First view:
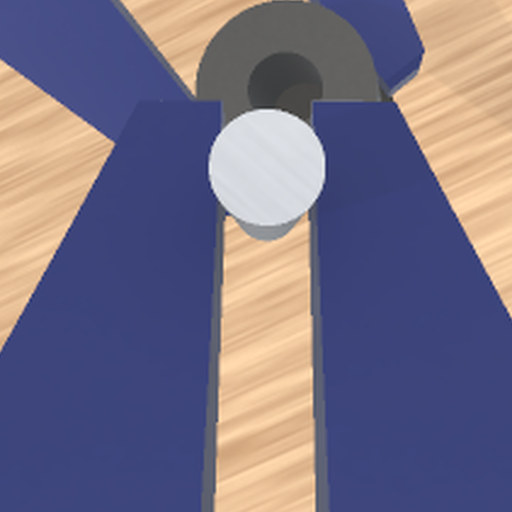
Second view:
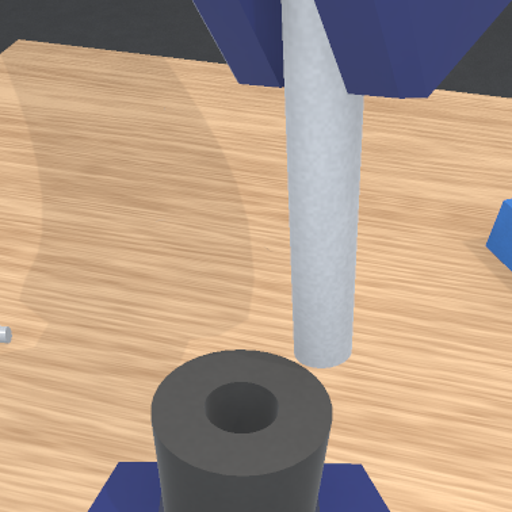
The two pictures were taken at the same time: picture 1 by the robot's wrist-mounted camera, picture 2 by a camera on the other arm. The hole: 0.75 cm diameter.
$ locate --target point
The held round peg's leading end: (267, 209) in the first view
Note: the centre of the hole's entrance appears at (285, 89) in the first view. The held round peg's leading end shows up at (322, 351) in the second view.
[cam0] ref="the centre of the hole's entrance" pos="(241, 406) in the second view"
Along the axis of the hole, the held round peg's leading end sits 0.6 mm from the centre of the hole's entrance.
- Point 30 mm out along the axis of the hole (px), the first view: (237, 28)
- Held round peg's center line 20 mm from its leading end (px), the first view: (267, 197)
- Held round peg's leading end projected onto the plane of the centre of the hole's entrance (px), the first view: (267, 209)
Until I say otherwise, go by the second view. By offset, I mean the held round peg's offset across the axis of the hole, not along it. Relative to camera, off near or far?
Far
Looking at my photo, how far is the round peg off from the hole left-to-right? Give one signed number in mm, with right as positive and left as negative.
+7.8 mm
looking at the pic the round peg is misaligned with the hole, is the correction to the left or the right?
to the left
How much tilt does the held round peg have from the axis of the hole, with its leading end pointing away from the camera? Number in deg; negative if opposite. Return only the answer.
-3
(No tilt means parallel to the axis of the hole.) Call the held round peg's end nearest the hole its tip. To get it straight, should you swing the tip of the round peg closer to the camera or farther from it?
farther
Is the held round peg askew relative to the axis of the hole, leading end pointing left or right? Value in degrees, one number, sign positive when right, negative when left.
7
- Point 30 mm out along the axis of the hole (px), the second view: (249, 38)
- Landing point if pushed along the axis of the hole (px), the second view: (322, 355)
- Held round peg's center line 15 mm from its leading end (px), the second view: (323, 208)
